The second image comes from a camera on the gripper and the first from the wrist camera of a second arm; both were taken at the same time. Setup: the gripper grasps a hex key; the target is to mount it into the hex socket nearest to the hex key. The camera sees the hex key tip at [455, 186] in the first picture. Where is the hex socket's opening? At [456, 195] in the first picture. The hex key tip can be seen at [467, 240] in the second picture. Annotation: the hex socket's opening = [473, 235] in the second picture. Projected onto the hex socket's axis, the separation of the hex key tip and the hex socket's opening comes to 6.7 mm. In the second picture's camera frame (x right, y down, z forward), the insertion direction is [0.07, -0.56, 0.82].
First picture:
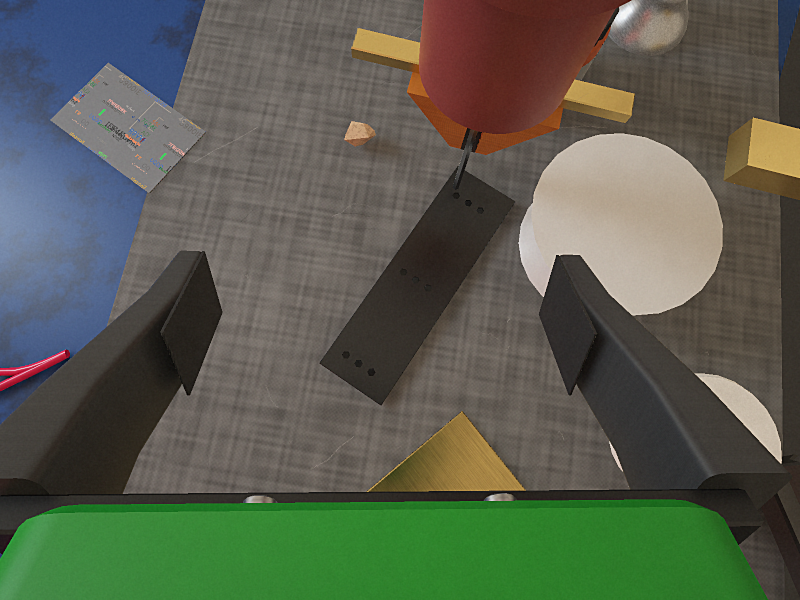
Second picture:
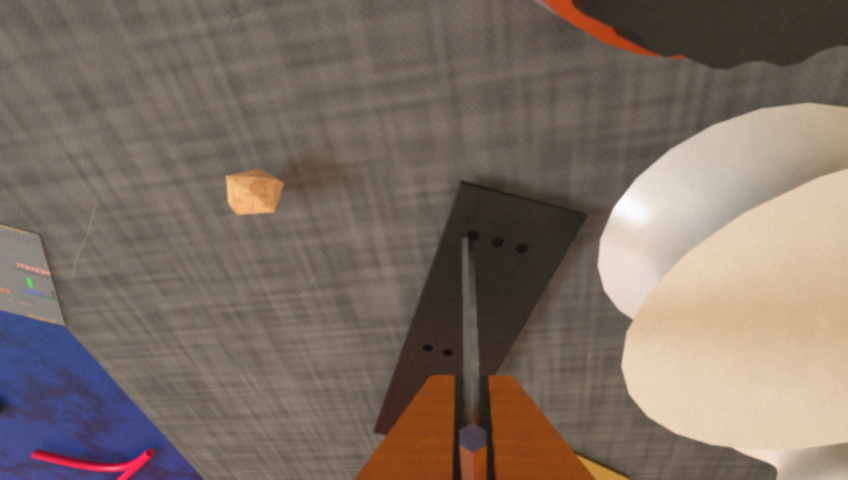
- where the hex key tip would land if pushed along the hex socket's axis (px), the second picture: [467, 229]
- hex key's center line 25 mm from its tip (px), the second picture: [469, 295]
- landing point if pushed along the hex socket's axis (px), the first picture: [454, 191]
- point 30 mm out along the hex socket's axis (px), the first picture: [463, 173]

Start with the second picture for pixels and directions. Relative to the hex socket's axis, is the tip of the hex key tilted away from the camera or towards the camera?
towards

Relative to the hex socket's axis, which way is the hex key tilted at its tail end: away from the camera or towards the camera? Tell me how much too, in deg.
away, 3 degrees

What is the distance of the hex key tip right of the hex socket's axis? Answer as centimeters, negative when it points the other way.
-0.2

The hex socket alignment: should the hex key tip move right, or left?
right
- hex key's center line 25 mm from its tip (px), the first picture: [461, 169]
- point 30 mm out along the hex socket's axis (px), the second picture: [476, 293]

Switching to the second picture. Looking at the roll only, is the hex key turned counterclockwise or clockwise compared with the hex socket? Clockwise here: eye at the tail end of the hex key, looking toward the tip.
counterclockwise

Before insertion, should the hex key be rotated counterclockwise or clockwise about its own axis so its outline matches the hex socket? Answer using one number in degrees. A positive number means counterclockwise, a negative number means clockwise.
-19

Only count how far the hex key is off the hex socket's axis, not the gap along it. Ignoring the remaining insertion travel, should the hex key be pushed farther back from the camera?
Yes.
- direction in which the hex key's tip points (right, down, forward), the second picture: [0.07, -0.61, 0.79]

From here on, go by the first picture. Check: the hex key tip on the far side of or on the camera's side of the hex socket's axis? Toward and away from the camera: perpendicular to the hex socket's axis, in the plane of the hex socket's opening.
far side

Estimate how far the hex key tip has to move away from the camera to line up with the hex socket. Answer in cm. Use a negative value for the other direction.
-0.2
